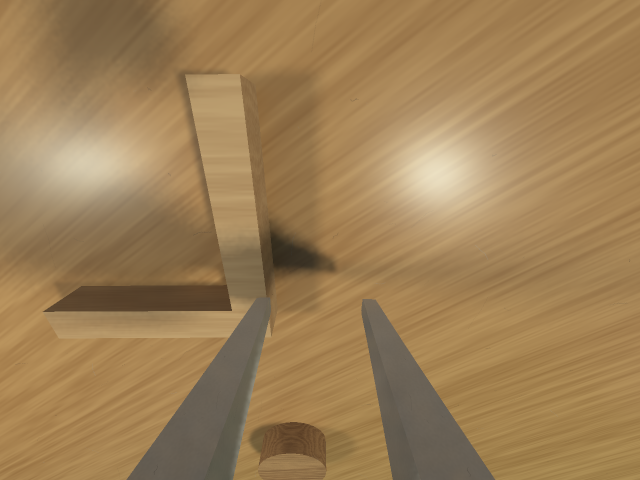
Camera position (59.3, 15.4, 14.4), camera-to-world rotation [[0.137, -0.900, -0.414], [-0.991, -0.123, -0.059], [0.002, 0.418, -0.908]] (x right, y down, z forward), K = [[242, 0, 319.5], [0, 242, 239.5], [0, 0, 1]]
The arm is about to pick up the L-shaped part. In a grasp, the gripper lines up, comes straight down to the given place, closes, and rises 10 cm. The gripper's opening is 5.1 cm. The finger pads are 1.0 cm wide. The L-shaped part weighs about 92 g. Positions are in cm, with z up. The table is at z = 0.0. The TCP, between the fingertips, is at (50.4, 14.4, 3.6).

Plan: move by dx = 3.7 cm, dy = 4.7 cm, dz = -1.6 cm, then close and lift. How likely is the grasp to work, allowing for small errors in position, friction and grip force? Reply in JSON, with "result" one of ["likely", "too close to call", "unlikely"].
{"result": "likely"}
